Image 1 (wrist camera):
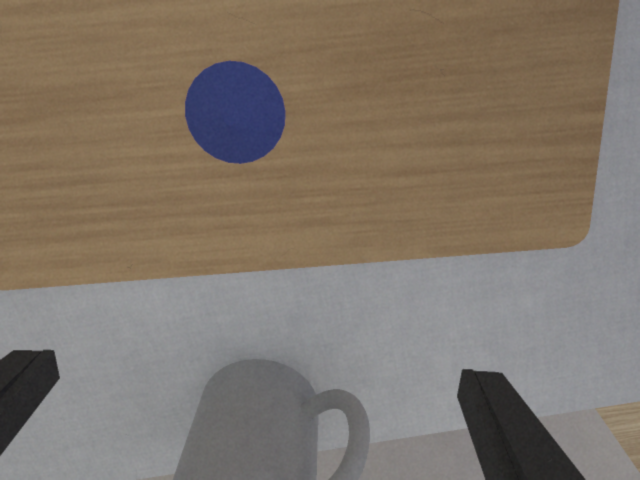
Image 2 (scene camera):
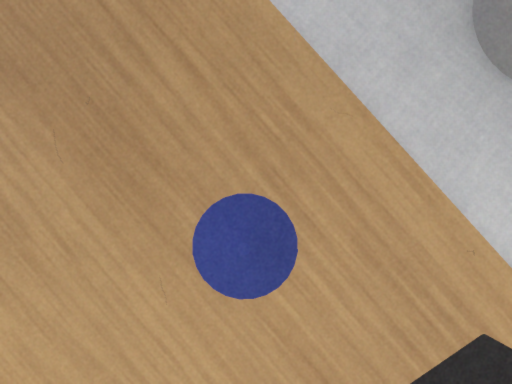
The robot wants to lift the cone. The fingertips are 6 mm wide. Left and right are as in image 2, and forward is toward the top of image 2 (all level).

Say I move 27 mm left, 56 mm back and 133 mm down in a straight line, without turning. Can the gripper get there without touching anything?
Yes
